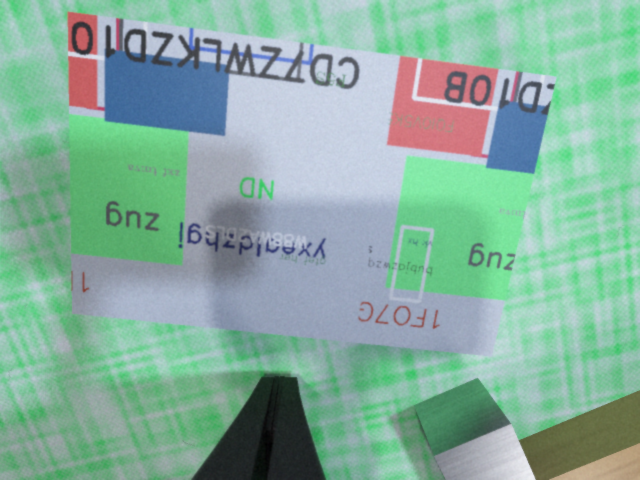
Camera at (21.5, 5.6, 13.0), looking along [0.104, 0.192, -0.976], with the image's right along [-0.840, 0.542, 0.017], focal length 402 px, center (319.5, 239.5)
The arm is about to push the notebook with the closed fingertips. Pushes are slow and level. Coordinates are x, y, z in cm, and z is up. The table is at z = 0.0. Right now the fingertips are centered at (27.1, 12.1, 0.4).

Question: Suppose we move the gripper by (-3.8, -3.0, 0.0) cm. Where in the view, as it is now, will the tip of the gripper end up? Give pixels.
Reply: (324, 271)

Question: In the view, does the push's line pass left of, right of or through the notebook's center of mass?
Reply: Right of it

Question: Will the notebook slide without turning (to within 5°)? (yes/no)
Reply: no
